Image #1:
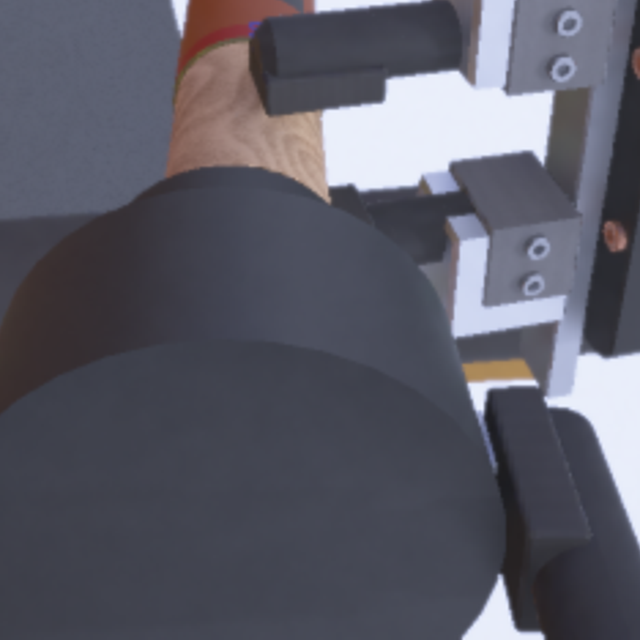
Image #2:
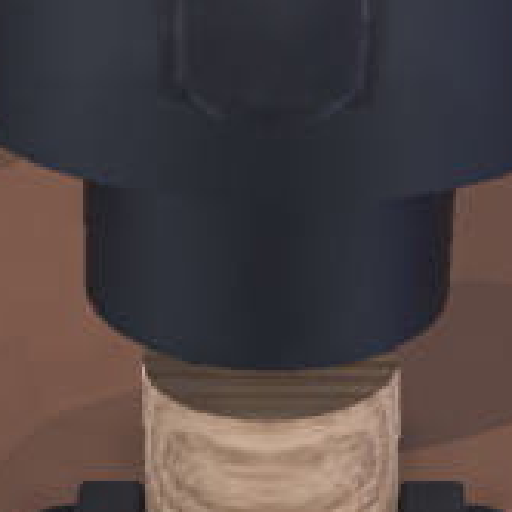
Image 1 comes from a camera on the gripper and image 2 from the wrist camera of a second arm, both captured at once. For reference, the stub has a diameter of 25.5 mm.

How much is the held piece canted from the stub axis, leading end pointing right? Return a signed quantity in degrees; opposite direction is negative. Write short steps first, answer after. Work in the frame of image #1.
Leading end at (228,271)
30 mm back along its center line: (225,445)
If it were straight, that would be at (220,452)
The difference has a component of 5.2 px right
At about 8.77 px/mm, that's 5.2 / 8.77 = 0.6 mm
Its tail end leans asin(0.6 / 30) = 1° that way, so its leading end points left
So: -1
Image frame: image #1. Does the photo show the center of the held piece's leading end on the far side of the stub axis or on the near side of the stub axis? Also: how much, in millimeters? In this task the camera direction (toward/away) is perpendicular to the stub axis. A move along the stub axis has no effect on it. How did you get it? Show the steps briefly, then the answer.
Image #1: leading end at (228,271), stub at (245,237)
Image #2: leading end at (268,277), stub at (271,351)
Let g be the gap along the axis, d the offset away from image #1's camera, and s the offset to the right in image #1
s ≈ -2.1 mm
In image #1 it looks 4.7 mm out along the axis: 0.64 g + 0.77 d + 0.01 s = 4.7
In image #2 it looks 7.0 mm out along the axis: 0.88 g + 0.04 d - 0.47 s = 7.0
Solving: g = 6.8 mm, d = 0.5 mm
So: 0.5 mm to the far side
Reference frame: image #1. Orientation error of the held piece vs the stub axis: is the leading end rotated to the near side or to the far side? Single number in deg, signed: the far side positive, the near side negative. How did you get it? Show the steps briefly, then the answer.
Leading end at (228,271)
30 mm back along its center line: (225,445)
If it were straight, that would be at (220,452)
The difference has a component of 6.3 px to the near side
At about 6.15 px/mm, that's 6.3 / 6.15 = 1.0 mm
Its tail end leans asin(1.0 / 30) = 2° that way, so its leading end points to the far side
So: 2
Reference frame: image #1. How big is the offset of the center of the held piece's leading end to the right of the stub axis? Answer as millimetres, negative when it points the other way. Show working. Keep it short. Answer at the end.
Leading end at (228,271), stub at (245,237)
Gap along the axis ≈ 6.8 mm
Pushed straight on, it lands at (230,239)
Its miss has a component of 14.6 px left
Scale that way ≈ 6.84 px/mm
Offset = 14.6 / 6.84 = 2.1 mm
So: -2.1
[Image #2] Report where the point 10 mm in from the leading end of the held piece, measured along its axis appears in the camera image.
(270,183)
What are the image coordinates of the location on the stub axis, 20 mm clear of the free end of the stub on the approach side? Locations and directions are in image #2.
(270,159)
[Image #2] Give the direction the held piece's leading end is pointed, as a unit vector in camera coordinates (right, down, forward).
[-0.03, 0.97, 0.23]
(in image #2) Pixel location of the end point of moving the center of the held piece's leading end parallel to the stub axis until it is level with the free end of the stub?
(268,340)
